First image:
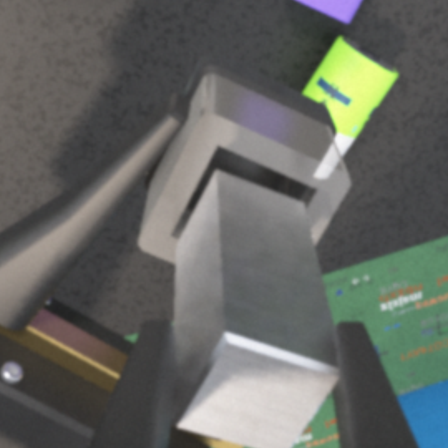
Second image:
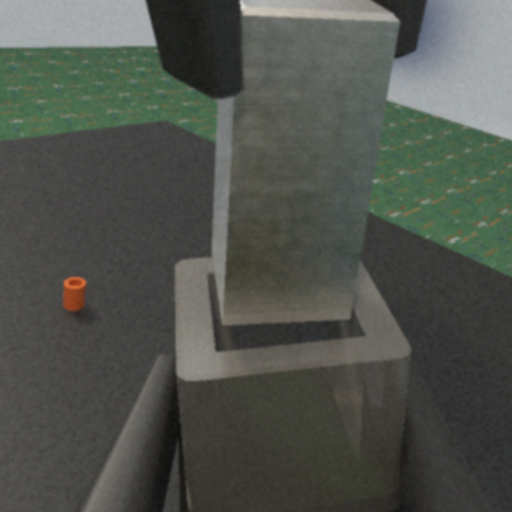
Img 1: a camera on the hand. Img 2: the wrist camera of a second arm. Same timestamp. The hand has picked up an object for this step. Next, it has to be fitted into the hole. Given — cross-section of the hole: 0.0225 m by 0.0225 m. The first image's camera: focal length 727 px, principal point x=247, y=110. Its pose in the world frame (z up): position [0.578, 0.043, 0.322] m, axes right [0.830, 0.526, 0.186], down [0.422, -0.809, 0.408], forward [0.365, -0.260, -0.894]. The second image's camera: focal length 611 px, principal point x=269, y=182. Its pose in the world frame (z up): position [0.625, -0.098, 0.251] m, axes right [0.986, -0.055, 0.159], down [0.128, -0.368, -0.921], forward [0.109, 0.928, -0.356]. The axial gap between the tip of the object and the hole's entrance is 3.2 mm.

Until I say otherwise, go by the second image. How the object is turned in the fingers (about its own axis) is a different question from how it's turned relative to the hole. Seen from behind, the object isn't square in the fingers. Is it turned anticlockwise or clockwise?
clockwise
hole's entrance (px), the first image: x=243, y=213
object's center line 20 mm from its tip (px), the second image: x=286, y=175
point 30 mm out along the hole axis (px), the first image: x=248, y=298

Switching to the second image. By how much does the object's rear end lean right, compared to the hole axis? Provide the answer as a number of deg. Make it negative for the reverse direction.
5

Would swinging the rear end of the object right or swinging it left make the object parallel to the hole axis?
left
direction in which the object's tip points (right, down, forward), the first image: [-0.07, -0.44, 0.90]
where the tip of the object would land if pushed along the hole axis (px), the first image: x=239, y=214
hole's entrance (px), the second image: x=279, y=301
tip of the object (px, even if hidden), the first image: x=239, y=221
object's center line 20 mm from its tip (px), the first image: x=245, y=287

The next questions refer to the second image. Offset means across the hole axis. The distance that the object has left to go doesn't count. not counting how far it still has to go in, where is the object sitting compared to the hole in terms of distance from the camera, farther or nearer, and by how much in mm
nearer, 1 mm

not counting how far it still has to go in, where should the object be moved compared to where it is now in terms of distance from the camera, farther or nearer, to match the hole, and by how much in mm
farther, 1 mm
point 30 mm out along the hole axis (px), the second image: x=278, y=125
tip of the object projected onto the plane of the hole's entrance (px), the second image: x=275, y=304

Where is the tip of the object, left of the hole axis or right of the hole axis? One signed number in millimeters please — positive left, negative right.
1

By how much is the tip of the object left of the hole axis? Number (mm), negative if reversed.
1

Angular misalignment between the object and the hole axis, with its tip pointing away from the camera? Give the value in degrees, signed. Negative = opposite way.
4

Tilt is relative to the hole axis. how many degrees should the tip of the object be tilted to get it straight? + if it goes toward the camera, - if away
+4°
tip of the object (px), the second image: x=275, y=287
